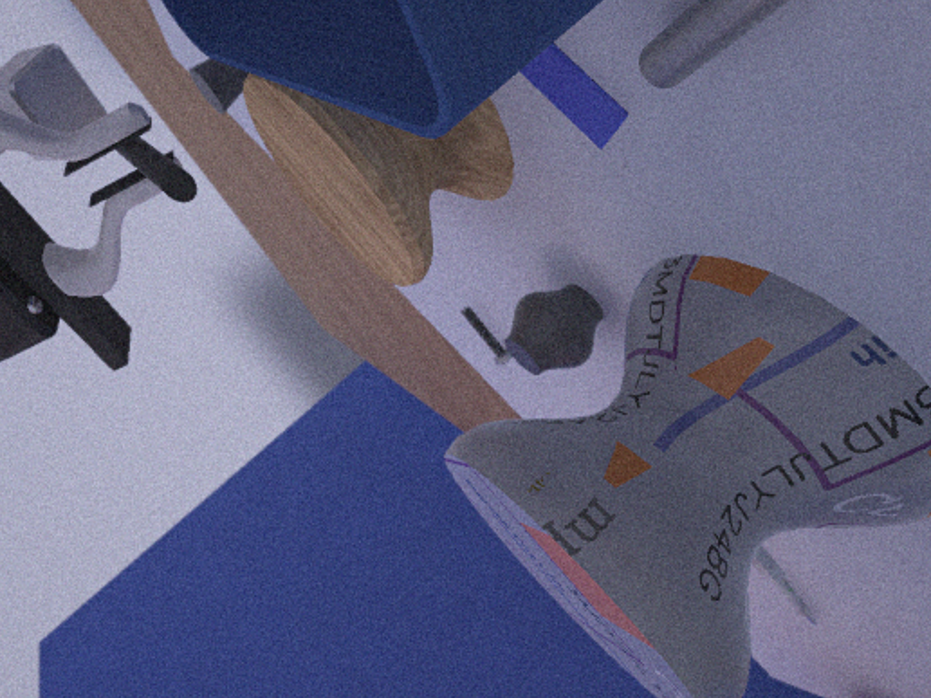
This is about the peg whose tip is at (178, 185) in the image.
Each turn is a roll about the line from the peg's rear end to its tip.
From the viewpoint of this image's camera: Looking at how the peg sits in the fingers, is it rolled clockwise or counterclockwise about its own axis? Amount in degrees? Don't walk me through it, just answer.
counterclockwise, 16°

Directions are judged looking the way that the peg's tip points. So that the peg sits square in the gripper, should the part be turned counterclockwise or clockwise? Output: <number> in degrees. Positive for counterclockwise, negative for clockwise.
+16

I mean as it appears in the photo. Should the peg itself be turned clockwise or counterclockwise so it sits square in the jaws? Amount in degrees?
clockwise, 16°
